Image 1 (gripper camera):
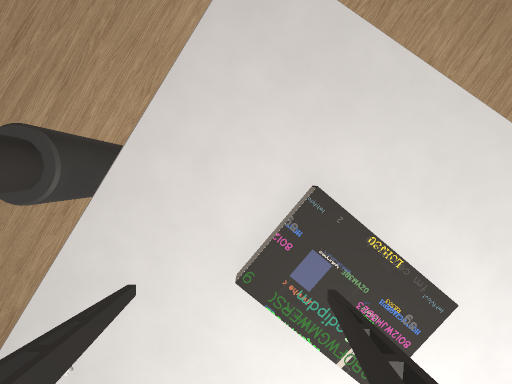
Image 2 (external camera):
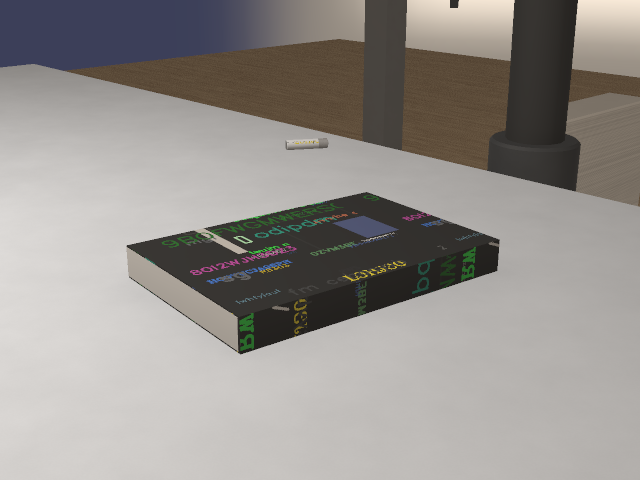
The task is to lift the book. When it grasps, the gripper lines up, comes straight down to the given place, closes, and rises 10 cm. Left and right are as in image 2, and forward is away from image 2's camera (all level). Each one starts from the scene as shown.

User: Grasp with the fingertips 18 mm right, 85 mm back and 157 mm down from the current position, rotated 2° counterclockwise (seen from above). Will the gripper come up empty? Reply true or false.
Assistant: true

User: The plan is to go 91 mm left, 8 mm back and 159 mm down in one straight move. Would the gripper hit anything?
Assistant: Yes.

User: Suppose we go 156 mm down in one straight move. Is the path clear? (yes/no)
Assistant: no

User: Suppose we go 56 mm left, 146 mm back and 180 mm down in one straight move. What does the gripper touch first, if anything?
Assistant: The book
